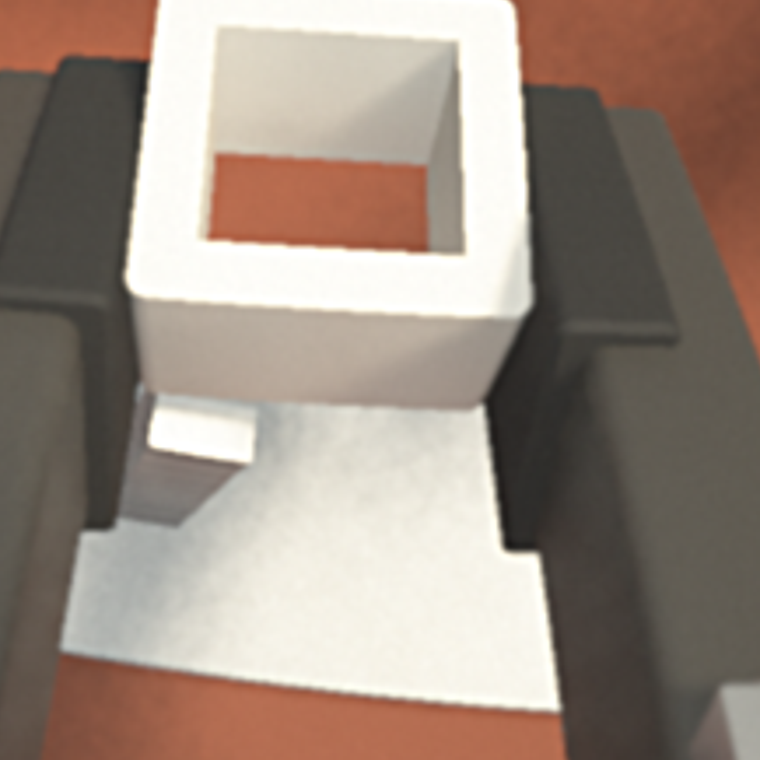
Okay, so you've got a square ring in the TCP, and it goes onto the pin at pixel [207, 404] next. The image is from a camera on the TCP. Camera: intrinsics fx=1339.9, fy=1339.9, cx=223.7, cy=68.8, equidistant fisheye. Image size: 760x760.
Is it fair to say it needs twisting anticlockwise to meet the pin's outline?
No
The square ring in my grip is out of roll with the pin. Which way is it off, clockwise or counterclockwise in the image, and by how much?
Counterclockwise, by 3°.
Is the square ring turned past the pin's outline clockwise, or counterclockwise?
counterclockwise
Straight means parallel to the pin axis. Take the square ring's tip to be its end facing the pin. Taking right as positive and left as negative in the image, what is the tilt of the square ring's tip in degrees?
9°
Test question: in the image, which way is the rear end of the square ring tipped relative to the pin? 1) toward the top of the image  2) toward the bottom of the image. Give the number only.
1
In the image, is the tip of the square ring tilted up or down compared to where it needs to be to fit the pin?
down
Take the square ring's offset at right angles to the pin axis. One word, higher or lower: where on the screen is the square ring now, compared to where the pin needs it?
higher
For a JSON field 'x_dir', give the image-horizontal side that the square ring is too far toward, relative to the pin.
right
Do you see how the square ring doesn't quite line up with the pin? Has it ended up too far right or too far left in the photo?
It's ended up too far right.
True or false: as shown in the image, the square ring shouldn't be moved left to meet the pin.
False
